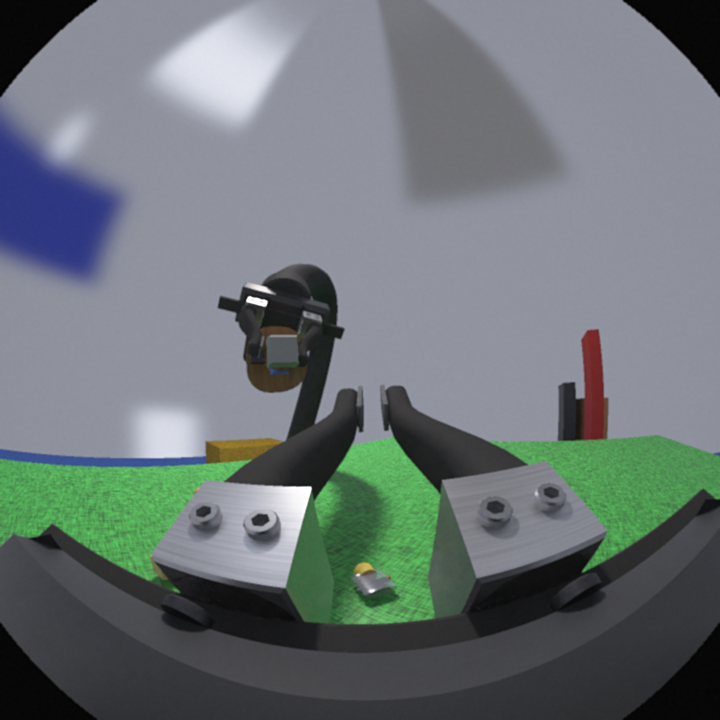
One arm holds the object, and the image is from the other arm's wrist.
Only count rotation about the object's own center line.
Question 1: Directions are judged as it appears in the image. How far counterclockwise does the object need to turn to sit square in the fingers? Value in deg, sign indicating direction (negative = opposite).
-15

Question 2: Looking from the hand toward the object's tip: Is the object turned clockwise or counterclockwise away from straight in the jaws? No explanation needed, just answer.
clockwise
